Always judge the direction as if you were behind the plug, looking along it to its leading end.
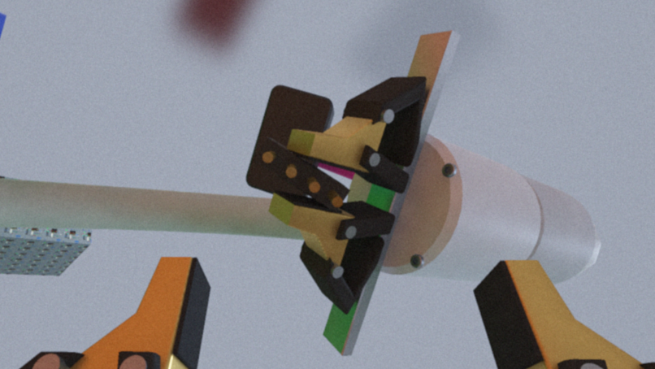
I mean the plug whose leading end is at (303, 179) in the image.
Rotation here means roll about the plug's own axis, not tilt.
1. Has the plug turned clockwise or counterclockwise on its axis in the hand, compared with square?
Counterclockwise
